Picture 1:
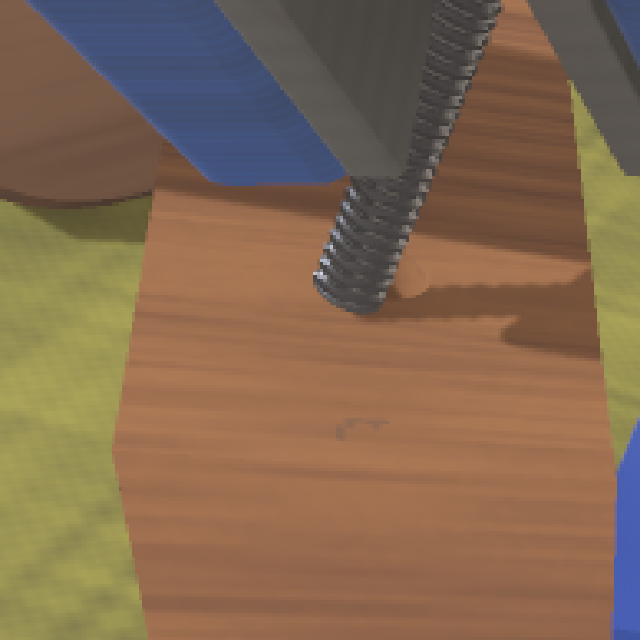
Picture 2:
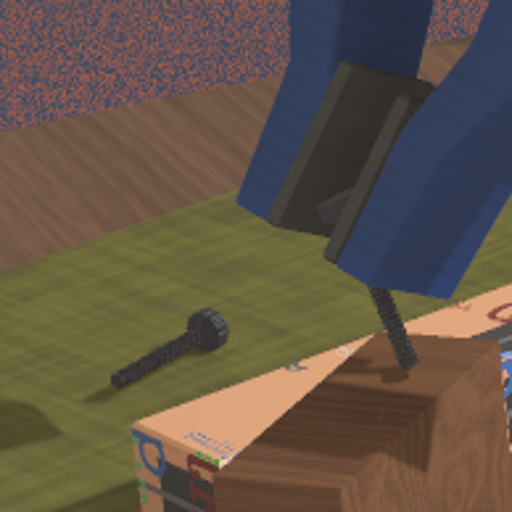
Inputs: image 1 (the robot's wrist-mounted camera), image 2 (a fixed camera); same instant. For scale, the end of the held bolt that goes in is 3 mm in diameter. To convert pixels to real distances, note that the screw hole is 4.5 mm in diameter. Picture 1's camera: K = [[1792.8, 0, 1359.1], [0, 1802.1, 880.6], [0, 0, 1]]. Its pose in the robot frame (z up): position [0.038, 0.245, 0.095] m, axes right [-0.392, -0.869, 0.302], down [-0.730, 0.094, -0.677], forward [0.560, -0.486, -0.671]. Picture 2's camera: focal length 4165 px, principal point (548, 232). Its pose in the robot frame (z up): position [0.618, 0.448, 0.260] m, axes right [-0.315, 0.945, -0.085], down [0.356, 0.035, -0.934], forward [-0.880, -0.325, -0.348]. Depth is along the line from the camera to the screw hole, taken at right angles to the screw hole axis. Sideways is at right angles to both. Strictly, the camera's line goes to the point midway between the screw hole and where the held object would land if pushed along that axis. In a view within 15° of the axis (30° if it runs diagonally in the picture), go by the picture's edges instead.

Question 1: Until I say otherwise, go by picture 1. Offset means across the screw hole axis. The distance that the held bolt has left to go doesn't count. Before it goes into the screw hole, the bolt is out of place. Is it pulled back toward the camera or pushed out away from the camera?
Pulled back
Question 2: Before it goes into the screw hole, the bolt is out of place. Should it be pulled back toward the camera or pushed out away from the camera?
Pushed out
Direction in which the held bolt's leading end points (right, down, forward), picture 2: [0.37, 0.92, 0.16]
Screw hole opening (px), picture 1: (378, 273)
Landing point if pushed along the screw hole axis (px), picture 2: (410, 369)
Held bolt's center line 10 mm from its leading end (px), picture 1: (417, 112)
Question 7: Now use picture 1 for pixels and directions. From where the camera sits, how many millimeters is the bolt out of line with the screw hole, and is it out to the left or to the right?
1.4 mm, to the left
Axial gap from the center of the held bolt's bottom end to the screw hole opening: 0.6 mm
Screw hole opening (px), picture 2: (393, 377)
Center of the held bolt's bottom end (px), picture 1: (346, 294)
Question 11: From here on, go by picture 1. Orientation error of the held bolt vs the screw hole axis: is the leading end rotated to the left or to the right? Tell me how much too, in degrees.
Left, 19°
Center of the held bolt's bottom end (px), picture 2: (410, 365)
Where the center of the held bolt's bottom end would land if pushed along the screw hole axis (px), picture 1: (347, 305)
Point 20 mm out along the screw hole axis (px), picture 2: (378, 242)
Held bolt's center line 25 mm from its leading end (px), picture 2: (342, 200)
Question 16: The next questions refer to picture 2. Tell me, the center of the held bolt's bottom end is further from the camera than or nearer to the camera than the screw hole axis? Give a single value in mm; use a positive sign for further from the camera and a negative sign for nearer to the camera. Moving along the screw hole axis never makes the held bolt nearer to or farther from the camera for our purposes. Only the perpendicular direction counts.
2.1
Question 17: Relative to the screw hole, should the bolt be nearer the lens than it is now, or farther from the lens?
Nearer
